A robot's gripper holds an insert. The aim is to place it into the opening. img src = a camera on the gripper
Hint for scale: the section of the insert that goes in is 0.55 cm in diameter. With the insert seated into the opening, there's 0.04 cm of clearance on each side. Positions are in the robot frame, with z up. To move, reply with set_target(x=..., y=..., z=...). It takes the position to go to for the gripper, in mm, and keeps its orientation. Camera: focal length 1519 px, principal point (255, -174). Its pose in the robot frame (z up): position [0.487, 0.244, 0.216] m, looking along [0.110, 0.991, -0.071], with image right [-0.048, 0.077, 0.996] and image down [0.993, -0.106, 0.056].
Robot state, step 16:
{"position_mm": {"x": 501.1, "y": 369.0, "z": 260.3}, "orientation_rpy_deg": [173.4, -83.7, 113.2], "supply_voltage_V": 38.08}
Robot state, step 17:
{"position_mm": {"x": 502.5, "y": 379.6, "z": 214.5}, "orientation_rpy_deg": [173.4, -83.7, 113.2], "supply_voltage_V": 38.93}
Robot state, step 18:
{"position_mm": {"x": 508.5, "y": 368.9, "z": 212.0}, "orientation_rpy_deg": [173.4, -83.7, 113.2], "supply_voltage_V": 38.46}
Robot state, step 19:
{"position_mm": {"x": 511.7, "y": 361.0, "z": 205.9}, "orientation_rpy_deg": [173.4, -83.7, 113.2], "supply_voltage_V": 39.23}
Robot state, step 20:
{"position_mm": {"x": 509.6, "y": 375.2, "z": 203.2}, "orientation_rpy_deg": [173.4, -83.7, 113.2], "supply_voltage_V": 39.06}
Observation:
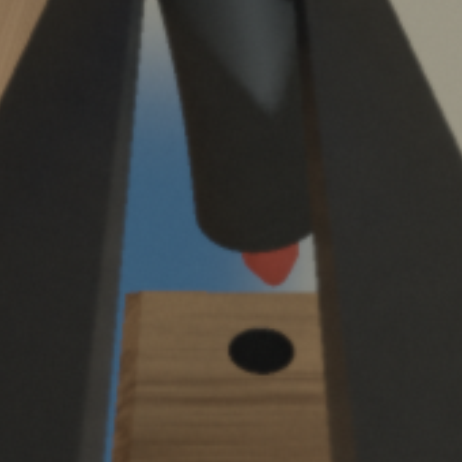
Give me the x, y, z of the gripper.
{"x": 509.6, "y": 375.2, "z": 203.2}
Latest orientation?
[173.4, -83.7, 113.2]
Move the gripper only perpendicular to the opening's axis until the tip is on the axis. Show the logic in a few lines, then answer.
Now at {"x": 509.6, "y": 375.2, "z": 203.2}
Move by {"x": 0.7, "y": -2.4, "z": -0.9}
x: 509.6 + 0.7 = 510.3
y: 375.2 - 2.4 = 372.8
z: 203.2 - 0.9 = 202.3
Answer: set_target(x=510.3, y=372.8, z=202.3)
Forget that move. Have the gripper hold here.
set_target(x=509.6, y=375.2, z=203.2)
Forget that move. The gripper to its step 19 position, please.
set_target(x=511.7, y=361.0, z=205.9)
